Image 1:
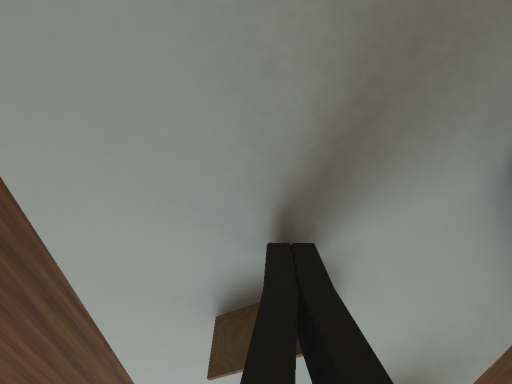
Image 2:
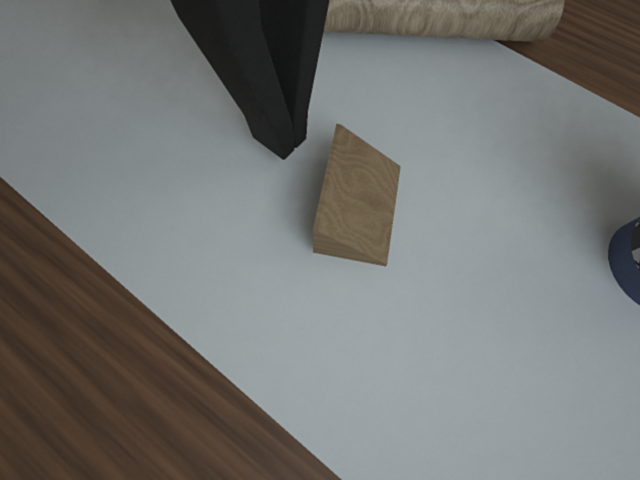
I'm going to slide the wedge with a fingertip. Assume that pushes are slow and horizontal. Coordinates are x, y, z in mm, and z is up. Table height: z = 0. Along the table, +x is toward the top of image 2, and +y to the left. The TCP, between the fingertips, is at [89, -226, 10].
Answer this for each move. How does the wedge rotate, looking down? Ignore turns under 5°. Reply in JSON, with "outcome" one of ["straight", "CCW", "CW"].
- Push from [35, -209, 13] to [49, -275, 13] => {"outcome": "CCW"}
